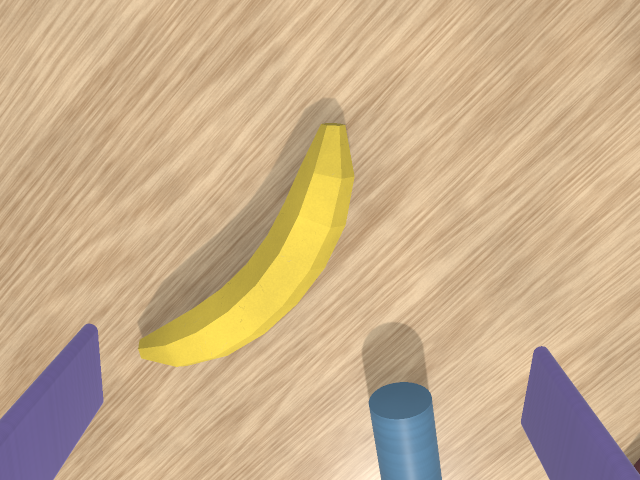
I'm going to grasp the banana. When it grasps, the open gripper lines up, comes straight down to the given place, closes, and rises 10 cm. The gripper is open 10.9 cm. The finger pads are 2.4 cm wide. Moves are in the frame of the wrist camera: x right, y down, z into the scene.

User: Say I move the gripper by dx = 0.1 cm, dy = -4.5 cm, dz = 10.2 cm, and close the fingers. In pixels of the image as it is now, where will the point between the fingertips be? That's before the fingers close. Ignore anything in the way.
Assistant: (319, 215)

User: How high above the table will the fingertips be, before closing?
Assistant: 2.7 cm

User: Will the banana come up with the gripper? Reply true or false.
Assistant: false

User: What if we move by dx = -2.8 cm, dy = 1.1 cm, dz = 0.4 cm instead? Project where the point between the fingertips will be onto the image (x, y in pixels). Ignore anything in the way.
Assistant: (207, 416)

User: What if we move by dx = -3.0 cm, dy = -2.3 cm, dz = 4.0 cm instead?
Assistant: (223, 275)
